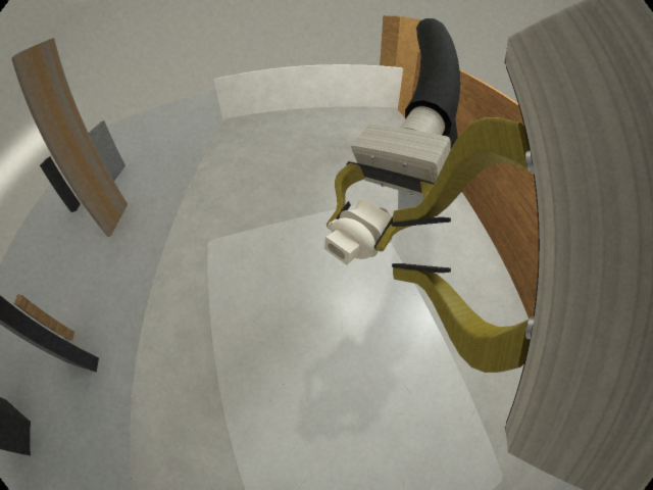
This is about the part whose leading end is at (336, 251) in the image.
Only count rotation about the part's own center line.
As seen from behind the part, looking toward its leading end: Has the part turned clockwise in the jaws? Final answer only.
No
